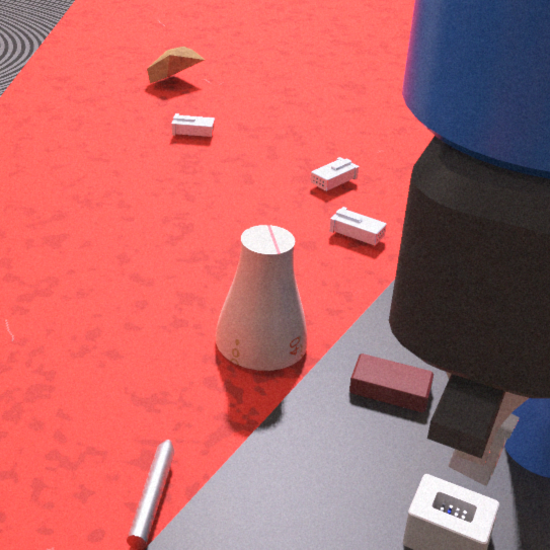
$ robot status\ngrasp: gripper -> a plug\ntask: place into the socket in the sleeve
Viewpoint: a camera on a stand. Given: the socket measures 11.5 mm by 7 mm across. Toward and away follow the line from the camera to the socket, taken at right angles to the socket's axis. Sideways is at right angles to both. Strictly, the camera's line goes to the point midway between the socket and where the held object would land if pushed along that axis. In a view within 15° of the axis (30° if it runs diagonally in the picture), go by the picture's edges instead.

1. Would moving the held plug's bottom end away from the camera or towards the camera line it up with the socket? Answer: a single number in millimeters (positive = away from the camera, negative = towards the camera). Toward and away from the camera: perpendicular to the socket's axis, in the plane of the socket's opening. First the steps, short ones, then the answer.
Lower end at (470,469), socket at (454,506)
Gap along the axis ≈ 15.7 mm
Pushed straight in, it lands at (461,509)
Its miss has a component of 0.3 px towards the camera
Scale that way ≈ 2.59 px/mm
Offset = 0.3 / 2.59 = 0.1 mm
Answer: 0.1
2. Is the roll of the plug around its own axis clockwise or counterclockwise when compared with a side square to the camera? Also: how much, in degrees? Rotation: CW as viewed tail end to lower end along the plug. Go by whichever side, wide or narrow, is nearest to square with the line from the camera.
clockwise, 5°
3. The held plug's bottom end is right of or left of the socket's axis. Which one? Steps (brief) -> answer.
Lower end at (470,469), socket at (454,506)
Gap along the axis ≈ 15.7 mm
Pushed straight in, it lands at (461,509)
Its miss has a component of 7.5 px right
Scale that way ≈ 3.79 px/mm
Offset = 7.5 / 3.79 = 2.0 mm
Answer: right
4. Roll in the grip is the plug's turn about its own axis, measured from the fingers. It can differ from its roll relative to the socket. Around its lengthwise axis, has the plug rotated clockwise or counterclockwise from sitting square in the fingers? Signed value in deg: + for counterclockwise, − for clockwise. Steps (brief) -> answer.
Across its lower end, its midline runs from (451,459) to (489,479)
Square in the fingers, that would run from (450,461) to (490,478)
So it's rolled about 5° clockwise
Answer: -5
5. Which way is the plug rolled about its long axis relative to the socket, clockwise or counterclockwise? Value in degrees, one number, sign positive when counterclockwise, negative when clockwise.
-5
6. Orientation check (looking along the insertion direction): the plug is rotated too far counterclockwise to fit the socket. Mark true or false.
False
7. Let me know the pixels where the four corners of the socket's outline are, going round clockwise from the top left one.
(437,490), (477,506), (471,523), (430,507)
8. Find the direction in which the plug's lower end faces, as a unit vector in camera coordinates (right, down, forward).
[-0.07, 0.84, 0.53]
